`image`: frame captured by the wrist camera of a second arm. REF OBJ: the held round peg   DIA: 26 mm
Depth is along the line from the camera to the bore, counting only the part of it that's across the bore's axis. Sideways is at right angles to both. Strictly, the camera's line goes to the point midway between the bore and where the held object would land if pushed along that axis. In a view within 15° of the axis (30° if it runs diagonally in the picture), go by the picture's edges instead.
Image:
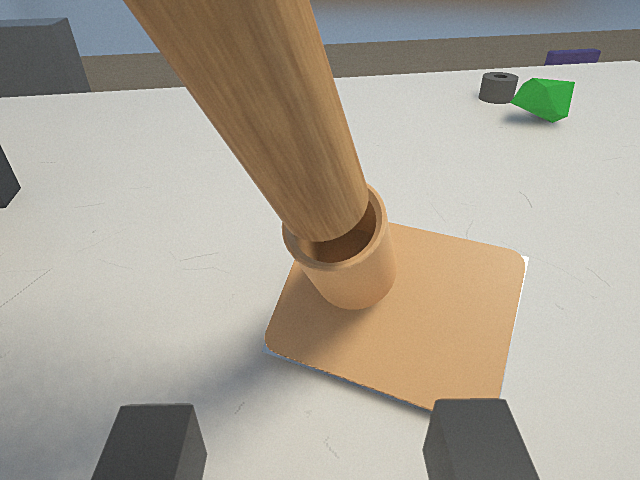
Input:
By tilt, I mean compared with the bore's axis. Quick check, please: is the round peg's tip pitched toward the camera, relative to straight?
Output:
Yes

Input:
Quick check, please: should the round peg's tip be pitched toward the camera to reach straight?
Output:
No

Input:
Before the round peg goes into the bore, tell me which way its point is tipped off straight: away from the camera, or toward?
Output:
Toward
